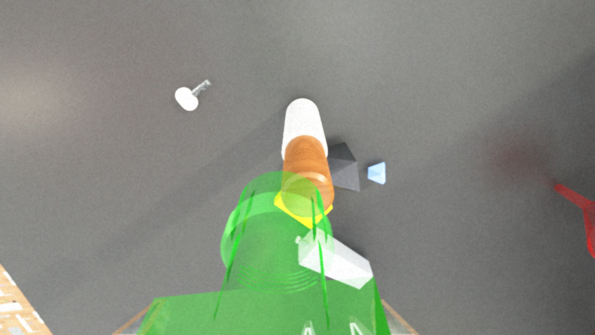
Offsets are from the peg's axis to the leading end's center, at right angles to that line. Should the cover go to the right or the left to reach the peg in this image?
The right

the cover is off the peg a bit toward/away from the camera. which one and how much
toward, 5 mm

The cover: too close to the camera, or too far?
Too close

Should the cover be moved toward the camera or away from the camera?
away from the camera
